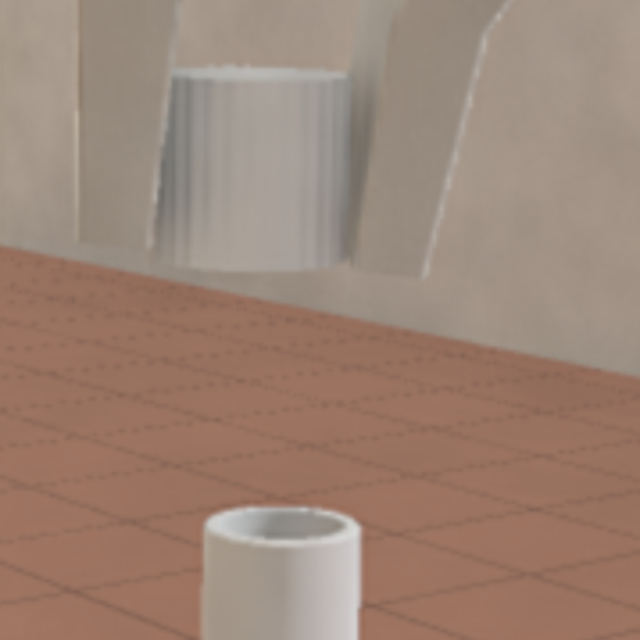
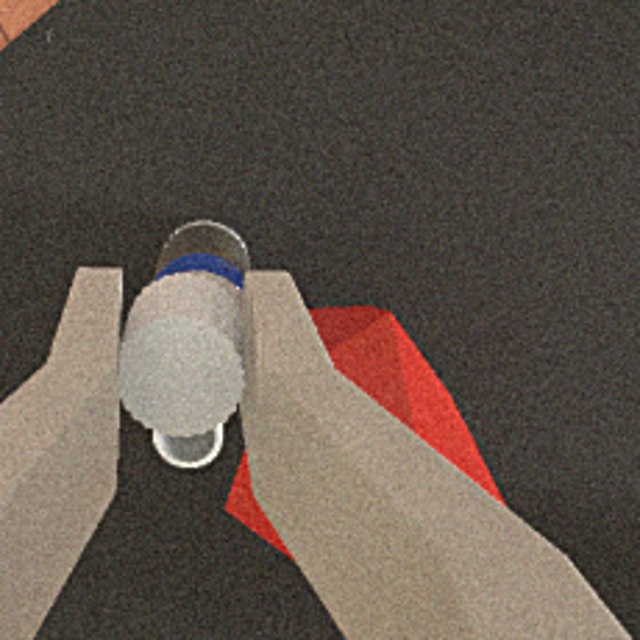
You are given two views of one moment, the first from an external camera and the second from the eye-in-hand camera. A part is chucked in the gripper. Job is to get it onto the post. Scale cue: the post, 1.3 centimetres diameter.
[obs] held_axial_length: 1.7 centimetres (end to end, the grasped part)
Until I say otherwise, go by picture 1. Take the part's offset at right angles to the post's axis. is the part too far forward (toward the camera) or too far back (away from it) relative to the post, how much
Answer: too far back, 29.0 mm

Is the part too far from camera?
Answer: Yes

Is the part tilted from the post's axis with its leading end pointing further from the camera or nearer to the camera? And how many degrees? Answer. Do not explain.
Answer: Further, 1 degree

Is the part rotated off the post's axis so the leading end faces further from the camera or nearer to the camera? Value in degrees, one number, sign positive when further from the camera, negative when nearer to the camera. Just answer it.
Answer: 1
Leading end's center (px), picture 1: (250, 257)
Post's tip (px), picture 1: (282, 524)
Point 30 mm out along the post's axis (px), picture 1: (288, 162)
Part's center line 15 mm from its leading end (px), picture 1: (253, 96)
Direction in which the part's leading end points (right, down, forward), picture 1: [-0.02, 0.98, 0.18]
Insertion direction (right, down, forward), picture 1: [-0.02, 0.99, 0.16]
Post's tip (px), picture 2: (187, 436)
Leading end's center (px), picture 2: (185, 327)
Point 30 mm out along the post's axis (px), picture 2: (176, 539)
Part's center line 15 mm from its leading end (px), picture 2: (179, 370)
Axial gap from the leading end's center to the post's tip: 18.4 mm
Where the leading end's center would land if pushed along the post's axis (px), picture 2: (191, 287)
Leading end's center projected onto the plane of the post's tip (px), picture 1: (247, 451)
